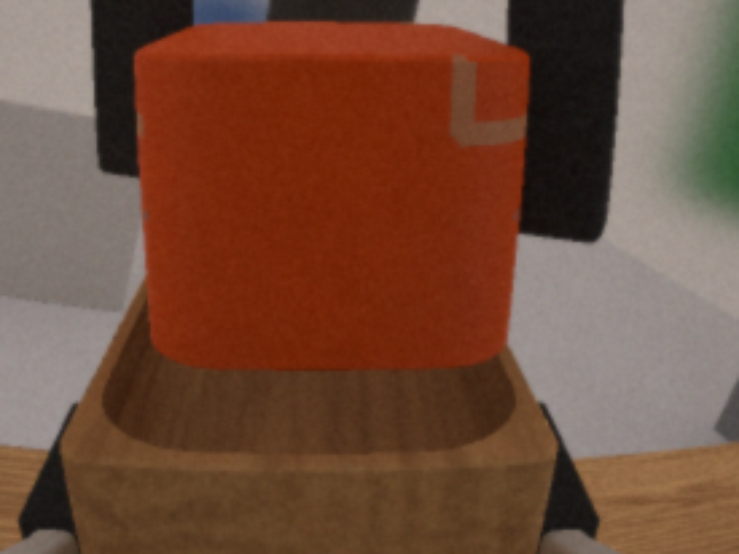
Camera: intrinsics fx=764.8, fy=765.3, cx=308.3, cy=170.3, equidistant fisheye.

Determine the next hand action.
It's lined up and straight, so guide it straight in.
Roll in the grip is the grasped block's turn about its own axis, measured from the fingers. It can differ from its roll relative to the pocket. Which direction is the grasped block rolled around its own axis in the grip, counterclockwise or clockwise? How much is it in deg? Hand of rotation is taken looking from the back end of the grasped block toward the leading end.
counterclockwise, 26.7°
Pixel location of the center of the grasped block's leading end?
(326, 276)
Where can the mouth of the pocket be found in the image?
(308, 325)
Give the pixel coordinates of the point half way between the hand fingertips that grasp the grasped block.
(326, 194)
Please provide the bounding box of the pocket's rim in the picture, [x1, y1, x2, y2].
[76, 248, 540, 445]
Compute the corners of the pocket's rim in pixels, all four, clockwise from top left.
(170, 248), (447, 248), (540, 445), (76, 445)
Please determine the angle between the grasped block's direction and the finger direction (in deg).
0.0°
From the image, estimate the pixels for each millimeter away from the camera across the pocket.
4.5
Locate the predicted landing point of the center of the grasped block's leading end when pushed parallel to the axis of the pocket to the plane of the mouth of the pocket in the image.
(326, 333)
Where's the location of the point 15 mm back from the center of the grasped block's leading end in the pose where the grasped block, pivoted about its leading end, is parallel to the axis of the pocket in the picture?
(327, 116)
